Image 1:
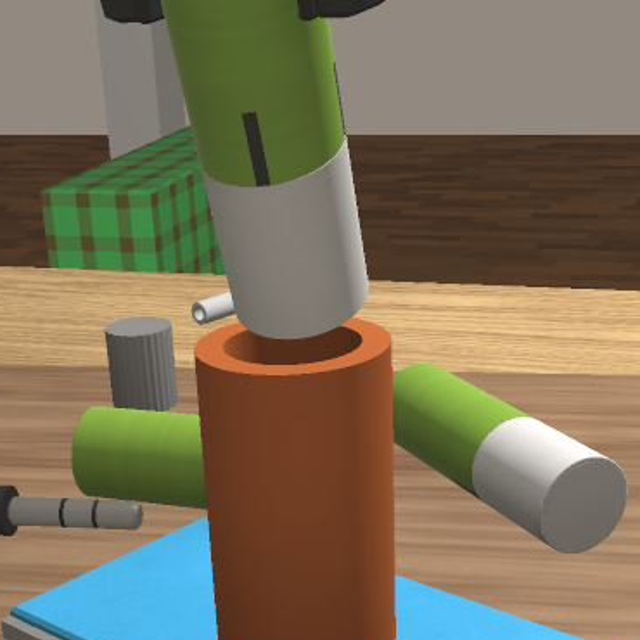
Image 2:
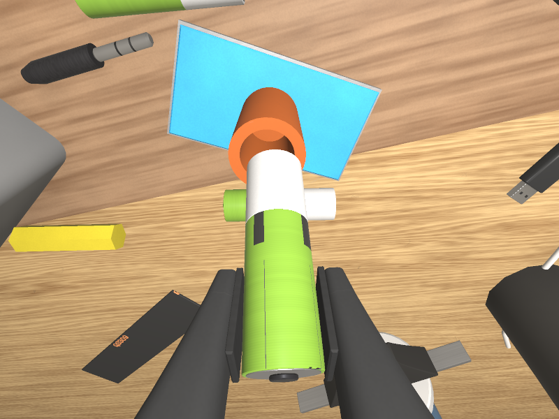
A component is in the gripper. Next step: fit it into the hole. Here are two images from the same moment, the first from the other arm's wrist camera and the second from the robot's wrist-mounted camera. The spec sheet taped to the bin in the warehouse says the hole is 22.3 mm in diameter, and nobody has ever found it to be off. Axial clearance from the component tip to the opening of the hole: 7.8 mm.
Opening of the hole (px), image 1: [292, 342]
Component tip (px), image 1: [301, 298]
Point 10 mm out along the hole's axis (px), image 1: [289, 280]
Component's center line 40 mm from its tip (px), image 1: [254, 53]
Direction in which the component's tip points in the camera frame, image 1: [0.19, 0.66, 0.73]
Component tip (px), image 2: [274, 168]
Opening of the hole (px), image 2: [267, 156]
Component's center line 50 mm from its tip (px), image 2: [280, 296]
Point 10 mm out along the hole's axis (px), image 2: [266, 167]
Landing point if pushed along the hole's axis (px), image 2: [274, 160]
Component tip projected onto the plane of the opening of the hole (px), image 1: [303, 347]

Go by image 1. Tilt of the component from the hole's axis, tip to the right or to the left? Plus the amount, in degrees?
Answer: Right, 7 deg

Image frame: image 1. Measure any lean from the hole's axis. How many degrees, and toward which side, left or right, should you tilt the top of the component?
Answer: 7 degrees, right

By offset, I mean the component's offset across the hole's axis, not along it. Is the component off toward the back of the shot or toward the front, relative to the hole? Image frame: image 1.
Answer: Toward the front

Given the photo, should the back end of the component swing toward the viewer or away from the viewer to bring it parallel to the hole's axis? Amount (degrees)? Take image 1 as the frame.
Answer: Away, 20 deg

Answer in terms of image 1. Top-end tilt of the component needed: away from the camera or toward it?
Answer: The top end needs tilting 20° away from the camera.

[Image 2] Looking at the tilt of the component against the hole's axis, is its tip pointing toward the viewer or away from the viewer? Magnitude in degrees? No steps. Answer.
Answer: Toward, 21 deg

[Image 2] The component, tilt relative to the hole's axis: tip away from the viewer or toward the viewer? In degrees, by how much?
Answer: Toward, 21 deg

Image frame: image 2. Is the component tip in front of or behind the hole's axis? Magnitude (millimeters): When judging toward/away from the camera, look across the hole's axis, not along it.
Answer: Behind, 2 mm

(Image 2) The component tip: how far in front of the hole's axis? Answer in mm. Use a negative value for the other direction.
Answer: -2

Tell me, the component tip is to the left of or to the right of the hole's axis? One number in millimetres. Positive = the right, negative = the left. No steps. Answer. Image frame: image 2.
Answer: +3

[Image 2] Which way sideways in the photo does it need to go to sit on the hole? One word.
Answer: left
